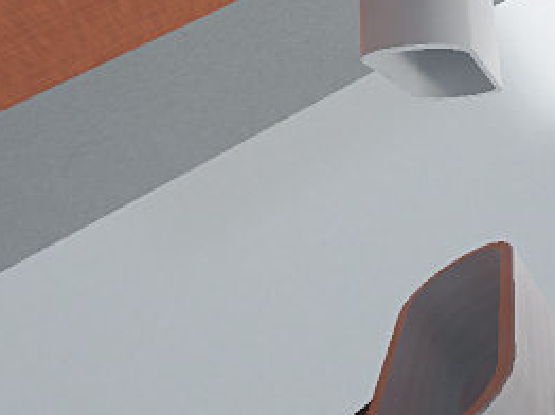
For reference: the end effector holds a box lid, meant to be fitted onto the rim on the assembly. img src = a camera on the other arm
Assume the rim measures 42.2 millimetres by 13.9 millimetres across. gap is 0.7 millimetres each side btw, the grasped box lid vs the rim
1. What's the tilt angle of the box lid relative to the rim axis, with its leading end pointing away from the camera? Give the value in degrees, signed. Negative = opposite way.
-15
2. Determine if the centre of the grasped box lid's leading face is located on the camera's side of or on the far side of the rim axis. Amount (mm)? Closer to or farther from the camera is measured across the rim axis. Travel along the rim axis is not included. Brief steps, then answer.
Leading end at [445, 331], rim at [440, 77]
Gap along the axis ≈ 30.9 mm
Pushed straight on, it lands at [428, 74]
Its miss has a component of 3.3 px towards the camera
Scale that way ≈ 1.36 px/mm
Offset = 3.3 / 1.36 = 2.4 mm
So: 2.4 mm to the camera's side
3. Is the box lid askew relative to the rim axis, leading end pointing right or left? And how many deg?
27° left
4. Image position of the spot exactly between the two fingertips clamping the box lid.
[493, 408]
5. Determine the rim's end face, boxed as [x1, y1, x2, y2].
[363, 44, 501, 100]
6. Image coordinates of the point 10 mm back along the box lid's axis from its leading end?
[489, 407]
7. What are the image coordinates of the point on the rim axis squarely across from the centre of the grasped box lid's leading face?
[459, 327]
